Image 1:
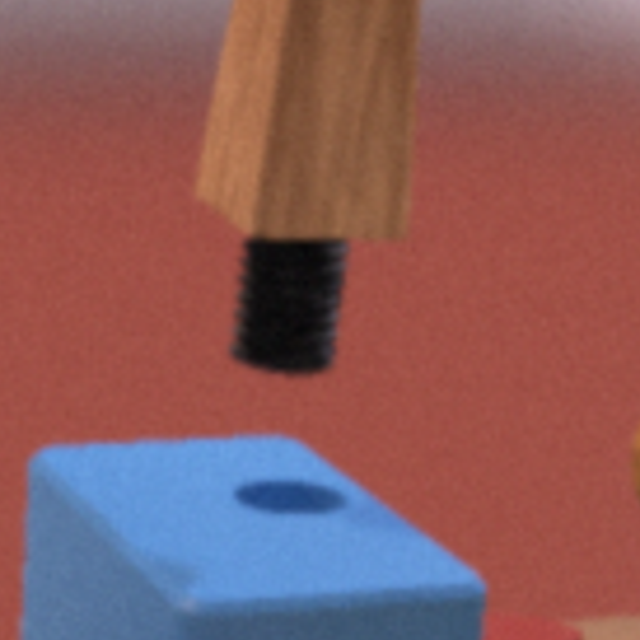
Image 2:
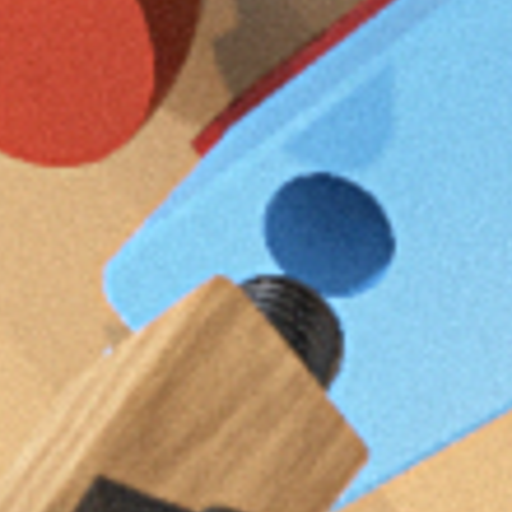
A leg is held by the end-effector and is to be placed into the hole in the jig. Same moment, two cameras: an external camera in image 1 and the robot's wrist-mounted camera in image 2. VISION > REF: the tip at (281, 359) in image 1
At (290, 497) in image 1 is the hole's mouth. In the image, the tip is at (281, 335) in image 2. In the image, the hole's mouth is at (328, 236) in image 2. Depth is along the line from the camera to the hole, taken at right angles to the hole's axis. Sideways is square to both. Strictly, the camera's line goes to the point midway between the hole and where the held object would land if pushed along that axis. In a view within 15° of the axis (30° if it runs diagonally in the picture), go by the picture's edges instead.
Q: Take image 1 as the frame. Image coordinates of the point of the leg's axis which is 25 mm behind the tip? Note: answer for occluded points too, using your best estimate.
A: (302, 194)
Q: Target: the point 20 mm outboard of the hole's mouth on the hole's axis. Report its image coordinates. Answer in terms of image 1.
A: (299, 366)
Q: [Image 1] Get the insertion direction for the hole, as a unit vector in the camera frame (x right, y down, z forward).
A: [-0.07, 0.97, 0.23]
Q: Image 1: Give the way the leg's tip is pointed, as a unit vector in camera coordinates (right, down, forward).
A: [-0.13, 0.95, 0.27]
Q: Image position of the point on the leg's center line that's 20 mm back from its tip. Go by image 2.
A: (221, 413)
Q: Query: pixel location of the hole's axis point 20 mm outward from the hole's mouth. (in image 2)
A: (274, 311)
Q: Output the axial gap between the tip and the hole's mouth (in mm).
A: 20.8
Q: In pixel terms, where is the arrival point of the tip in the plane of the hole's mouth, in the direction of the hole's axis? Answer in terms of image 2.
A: (337, 255)
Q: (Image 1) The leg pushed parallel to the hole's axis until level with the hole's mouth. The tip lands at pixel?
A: (272, 496)
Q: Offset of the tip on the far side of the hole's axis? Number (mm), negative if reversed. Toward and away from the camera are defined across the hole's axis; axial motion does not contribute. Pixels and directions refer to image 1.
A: -0.2
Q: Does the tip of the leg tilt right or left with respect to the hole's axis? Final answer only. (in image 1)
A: left
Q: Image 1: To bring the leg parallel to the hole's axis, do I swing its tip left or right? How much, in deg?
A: 4° right
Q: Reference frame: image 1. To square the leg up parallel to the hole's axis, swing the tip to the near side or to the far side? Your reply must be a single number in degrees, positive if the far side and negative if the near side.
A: -2
